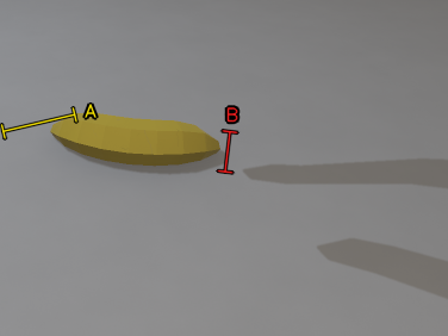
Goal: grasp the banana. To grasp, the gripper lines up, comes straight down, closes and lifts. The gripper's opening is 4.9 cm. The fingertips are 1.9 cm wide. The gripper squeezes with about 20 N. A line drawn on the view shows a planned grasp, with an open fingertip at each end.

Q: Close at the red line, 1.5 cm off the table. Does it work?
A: No
